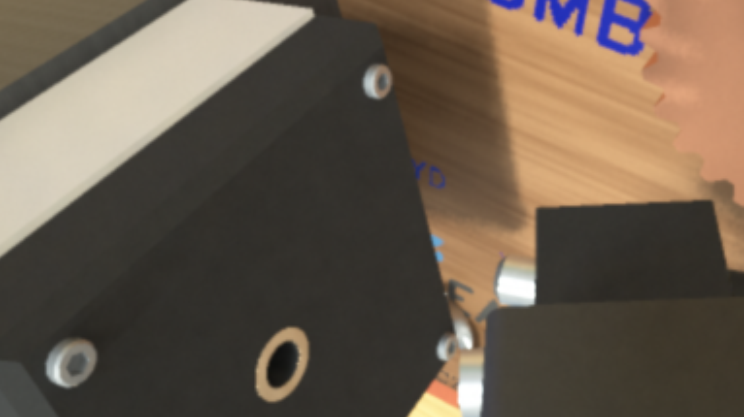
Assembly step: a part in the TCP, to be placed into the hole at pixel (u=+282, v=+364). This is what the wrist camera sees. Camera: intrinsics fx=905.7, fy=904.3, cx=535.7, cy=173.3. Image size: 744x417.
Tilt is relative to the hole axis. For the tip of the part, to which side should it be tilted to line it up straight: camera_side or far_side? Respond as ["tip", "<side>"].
["tip", "far_side"]

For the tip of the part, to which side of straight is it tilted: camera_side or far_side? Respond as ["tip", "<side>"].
["tip", "camera_side"]

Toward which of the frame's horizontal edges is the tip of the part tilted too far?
Toward the bottom edge

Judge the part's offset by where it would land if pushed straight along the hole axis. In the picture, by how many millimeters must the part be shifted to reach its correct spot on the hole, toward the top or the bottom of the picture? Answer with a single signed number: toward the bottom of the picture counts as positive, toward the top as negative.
+16.7 mm

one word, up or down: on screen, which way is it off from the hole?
up

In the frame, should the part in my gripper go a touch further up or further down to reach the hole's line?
down

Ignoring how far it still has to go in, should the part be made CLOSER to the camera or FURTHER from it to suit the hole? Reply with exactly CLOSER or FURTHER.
FURTHER
